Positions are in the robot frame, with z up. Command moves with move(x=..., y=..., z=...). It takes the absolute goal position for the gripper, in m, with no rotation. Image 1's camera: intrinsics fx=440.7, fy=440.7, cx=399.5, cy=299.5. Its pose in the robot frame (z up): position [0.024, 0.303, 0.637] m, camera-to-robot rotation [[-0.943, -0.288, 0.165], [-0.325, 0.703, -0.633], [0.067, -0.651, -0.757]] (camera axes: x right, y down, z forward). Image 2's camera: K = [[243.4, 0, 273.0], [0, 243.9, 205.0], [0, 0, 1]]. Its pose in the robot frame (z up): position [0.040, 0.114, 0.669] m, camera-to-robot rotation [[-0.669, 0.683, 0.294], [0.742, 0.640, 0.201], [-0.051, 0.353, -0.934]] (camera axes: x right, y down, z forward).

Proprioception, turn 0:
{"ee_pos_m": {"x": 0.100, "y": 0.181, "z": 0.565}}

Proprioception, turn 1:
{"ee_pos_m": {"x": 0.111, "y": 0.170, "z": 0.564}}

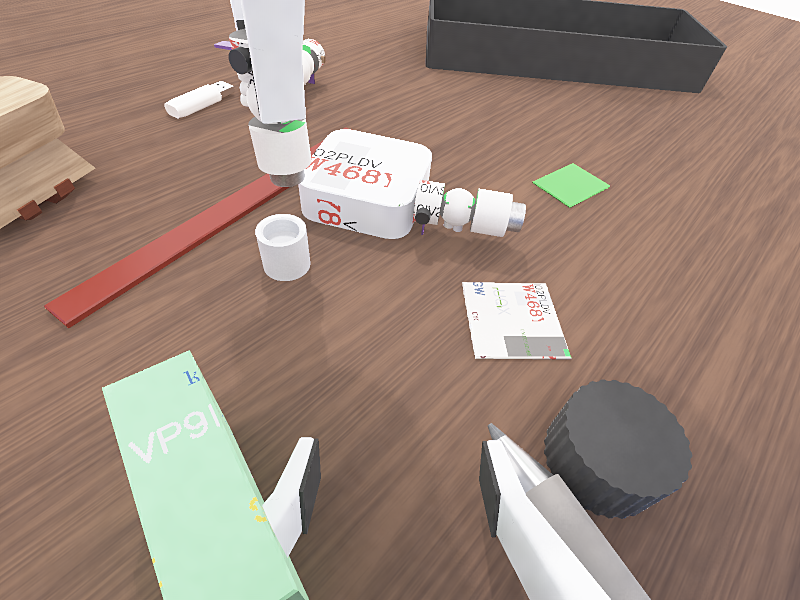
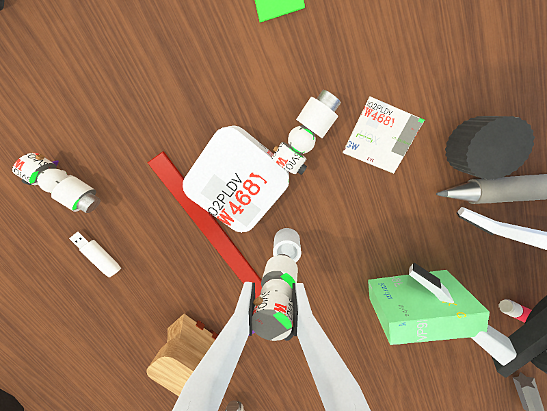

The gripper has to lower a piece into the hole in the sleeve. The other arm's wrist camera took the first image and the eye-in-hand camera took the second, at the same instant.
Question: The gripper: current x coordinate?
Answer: 0.111

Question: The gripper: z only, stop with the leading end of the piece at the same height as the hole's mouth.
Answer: move(x=0.111, y=0.170, z=0.542)

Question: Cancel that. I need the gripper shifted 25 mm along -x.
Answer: move(x=0.086, y=0.170, z=0.564)

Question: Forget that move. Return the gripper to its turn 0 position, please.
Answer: move(x=0.100, y=0.181, z=0.565)
